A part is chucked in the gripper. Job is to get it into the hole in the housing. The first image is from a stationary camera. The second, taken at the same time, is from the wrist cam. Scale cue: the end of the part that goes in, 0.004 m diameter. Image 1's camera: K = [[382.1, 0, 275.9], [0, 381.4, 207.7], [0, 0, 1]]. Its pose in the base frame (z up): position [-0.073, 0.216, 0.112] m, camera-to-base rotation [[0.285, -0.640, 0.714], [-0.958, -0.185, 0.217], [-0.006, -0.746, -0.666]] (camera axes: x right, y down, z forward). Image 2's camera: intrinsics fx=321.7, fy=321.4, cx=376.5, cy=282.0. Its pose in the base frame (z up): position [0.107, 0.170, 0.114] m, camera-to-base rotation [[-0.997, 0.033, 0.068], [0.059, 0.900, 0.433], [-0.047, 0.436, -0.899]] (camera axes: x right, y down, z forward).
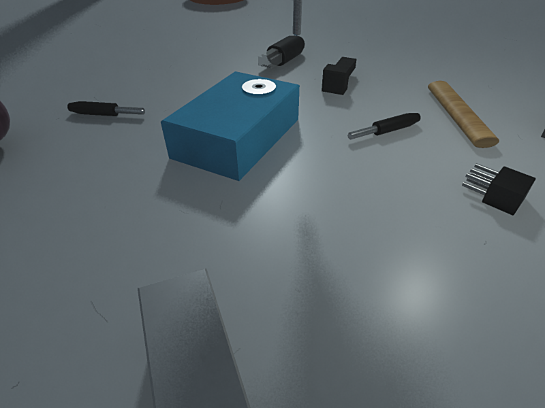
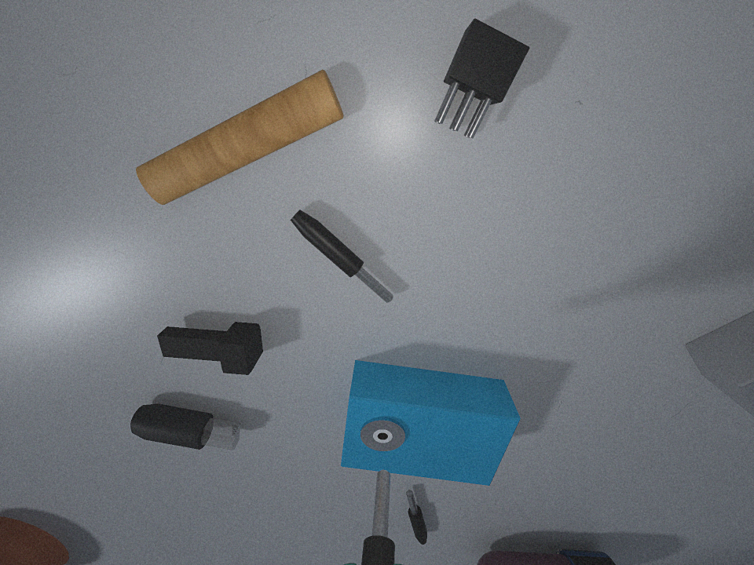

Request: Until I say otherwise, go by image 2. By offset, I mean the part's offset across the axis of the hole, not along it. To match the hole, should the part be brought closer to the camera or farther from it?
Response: Farther
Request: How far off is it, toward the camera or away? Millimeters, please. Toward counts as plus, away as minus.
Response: +21 mm
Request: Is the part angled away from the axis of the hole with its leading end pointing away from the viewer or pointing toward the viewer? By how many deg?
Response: toward, 1 degree
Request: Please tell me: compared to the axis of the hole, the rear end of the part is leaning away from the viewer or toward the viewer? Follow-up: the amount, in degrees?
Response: away, 1 degree
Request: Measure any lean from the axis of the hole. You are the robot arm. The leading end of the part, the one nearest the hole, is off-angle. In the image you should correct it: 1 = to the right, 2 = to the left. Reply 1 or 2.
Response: 2
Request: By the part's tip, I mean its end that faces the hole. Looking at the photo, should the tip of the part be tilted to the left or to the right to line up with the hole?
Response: To the left.
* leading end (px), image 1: [296, 34]
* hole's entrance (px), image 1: [258, 86]
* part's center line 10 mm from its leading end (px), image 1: [297, 11]
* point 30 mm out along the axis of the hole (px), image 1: [256, 27]
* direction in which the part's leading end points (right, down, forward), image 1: [0.00, 0.77, 0.64]
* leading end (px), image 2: [383, 472]
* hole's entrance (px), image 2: [382, 436]
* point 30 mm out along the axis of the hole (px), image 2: [379, 516]
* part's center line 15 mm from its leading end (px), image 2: [380, 530]
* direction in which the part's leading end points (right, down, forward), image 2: [0.08, -0.44, 0.89]
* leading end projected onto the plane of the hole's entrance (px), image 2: [386, 397]
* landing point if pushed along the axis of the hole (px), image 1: [295, 92]
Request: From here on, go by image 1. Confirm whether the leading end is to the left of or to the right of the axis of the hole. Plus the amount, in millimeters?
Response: right, 19 mm
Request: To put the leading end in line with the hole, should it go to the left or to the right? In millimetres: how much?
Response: left, 19 mm
